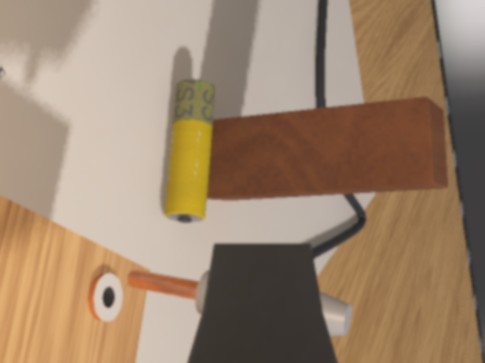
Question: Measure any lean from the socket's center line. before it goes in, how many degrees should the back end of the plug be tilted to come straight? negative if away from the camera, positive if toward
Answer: +5.4°
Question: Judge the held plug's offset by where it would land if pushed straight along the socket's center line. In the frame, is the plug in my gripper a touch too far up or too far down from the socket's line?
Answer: up
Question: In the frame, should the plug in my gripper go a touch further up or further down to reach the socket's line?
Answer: down
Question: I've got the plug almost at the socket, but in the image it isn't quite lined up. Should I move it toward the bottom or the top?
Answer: bottom
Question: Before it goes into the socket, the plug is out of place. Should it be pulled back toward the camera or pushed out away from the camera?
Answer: Pushed out
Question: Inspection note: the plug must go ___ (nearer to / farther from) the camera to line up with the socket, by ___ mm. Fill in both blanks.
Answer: Farther from, 1.6 mm
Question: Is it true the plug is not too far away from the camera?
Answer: Yes
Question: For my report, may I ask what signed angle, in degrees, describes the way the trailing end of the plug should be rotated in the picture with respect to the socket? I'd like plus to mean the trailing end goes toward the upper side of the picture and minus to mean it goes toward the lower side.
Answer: +10.1°
